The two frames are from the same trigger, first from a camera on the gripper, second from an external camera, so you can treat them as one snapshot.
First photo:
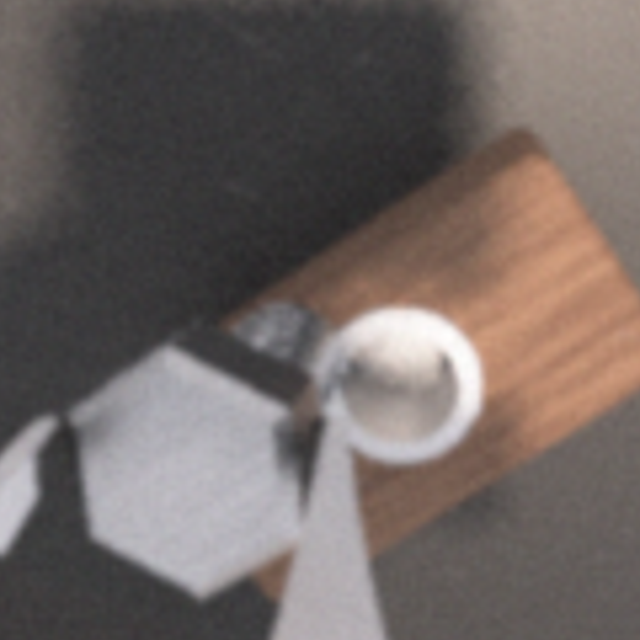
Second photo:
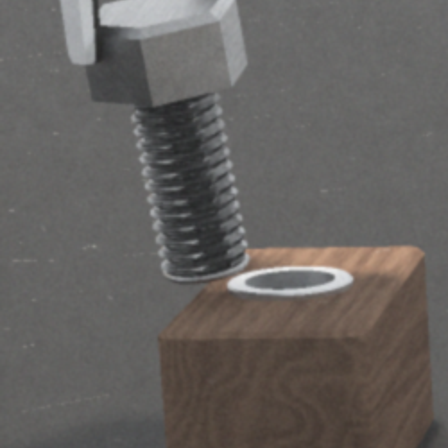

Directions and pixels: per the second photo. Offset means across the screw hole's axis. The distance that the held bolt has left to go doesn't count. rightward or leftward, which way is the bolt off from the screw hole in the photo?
leftward
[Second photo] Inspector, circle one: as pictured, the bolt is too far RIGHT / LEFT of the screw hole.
Left
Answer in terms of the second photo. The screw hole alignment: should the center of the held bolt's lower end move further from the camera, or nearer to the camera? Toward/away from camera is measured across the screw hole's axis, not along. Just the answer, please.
further
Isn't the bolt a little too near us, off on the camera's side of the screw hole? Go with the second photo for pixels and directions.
Yes
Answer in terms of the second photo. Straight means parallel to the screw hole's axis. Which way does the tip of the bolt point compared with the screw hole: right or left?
Right
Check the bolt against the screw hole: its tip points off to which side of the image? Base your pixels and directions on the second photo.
Right
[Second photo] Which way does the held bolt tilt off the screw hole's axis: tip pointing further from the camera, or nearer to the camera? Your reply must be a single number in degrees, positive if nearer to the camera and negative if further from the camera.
-6
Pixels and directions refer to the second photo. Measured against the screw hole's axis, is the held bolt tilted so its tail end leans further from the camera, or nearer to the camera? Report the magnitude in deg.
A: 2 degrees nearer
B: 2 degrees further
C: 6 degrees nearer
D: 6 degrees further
C
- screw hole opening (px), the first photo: (400, 387)
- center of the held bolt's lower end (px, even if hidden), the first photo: (290, 356)
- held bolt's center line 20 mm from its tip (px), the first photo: (251, 400)
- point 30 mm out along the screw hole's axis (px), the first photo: (396, 460)
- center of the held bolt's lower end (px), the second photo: (206, 269)
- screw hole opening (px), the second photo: (290, 279)
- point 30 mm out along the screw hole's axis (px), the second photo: (279, 118)
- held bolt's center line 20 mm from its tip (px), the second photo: (186, 165)
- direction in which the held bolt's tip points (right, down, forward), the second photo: [0.11, 0.92, 0.37]
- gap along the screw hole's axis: 4.1 mm
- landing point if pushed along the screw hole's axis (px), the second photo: (208, 292)
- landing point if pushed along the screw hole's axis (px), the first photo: (293, 348)
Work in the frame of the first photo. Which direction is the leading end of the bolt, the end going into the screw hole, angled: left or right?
right
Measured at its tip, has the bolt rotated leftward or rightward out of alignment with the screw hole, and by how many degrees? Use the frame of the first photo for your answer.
Rightward, 9°
